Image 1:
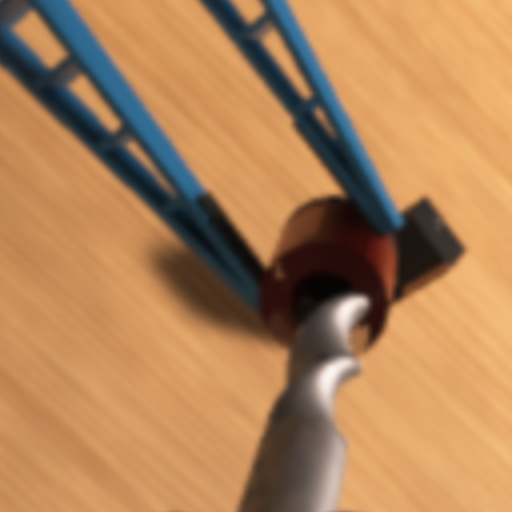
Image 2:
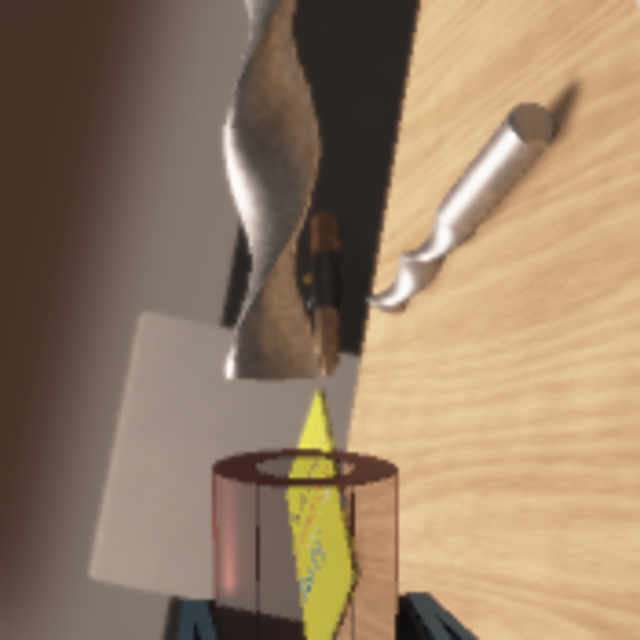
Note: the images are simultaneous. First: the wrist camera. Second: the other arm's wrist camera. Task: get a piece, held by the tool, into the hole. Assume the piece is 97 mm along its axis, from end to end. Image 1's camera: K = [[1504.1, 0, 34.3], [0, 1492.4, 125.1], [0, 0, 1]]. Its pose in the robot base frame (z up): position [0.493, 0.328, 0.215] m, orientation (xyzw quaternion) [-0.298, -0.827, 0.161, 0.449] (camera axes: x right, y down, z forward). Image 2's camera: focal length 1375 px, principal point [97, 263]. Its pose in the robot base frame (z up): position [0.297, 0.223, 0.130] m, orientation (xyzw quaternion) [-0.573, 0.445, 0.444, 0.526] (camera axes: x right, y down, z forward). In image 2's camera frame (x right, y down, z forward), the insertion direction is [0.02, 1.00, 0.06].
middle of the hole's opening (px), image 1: [323, 303]
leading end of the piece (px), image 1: [337, 315]
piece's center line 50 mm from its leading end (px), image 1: [305, 441]
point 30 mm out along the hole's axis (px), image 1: [306, 367]
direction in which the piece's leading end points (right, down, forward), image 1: [0.27, -0.21, 0.94]
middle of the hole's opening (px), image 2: [304, 467]
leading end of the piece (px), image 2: [273, 376]
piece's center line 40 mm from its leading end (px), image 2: [271, 32]
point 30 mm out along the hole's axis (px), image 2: [301, 211]
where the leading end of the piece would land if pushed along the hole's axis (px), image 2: [274, 467]
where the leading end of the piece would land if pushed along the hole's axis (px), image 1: [342, 294]
